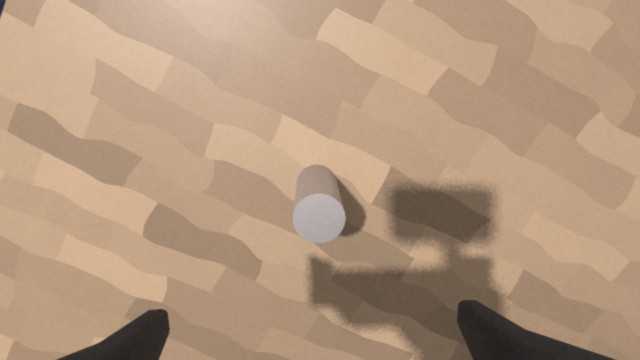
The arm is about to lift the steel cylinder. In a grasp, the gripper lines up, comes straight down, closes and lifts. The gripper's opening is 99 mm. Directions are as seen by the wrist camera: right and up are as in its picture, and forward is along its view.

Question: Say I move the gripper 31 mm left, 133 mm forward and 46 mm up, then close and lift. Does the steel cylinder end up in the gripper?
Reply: No

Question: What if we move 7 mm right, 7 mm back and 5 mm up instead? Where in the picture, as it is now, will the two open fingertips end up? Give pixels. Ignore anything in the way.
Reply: [181, 312] and [485, 303]
